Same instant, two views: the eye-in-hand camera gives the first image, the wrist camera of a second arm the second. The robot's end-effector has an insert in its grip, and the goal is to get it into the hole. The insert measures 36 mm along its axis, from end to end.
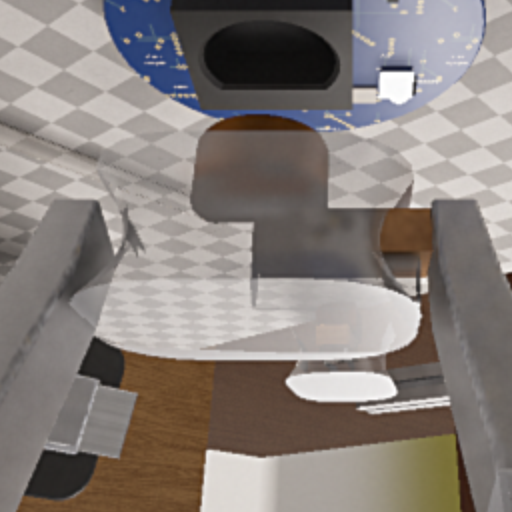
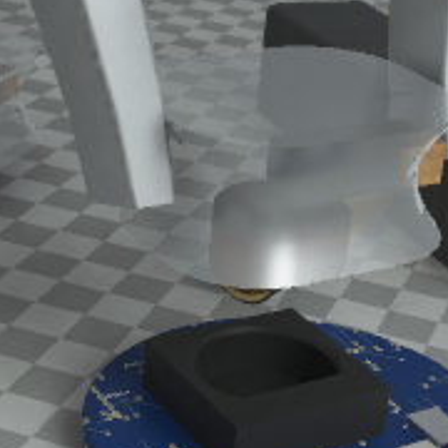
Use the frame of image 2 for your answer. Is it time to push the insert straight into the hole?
Yes. It's lined up and straight, so slide it straight in.
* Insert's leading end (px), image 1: [263, 146]
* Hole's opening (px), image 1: [269, 65]
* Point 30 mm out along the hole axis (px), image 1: [260, 192]
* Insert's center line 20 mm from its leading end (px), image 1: [257, 241]
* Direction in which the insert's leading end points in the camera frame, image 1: [0.00, -0.85, 0.53]
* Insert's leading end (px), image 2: [275, 270]
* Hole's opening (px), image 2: [266, 362]
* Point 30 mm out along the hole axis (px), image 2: [282, 224]
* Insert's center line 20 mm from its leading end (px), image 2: [286, 173]
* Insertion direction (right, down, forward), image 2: [-0.10, 0.87, 0.47]
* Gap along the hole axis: 20.2 mm
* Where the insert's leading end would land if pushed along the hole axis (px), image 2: [265, 362]
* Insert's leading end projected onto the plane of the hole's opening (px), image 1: [269, 64]
